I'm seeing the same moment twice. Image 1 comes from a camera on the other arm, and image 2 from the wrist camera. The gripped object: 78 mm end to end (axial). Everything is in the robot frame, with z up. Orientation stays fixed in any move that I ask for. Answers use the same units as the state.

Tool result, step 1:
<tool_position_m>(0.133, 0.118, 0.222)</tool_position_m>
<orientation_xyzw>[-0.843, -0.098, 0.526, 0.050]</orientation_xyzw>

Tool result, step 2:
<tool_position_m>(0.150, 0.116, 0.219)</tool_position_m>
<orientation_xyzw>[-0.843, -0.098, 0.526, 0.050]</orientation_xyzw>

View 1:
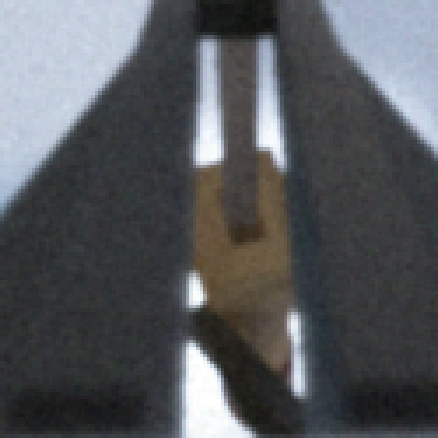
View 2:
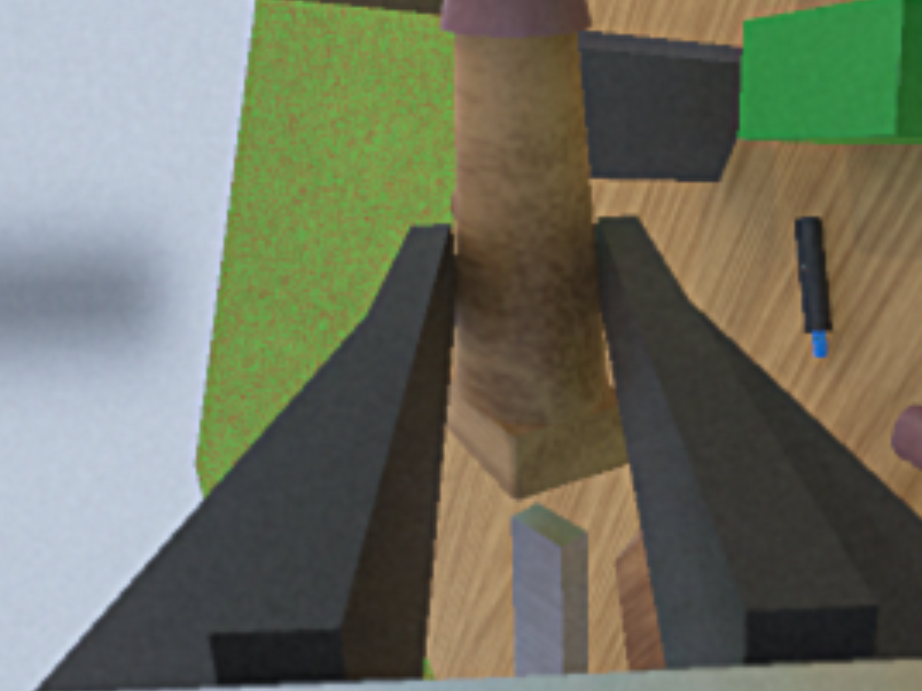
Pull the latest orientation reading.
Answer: [-0.843, -0.098, 0.526, 0.050]
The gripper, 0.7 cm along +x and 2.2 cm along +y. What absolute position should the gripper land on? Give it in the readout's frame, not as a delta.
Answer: (0.157, 0.138, 0.219)
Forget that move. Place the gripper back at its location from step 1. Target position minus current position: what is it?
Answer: (-0.017, 0.002, 0.003)
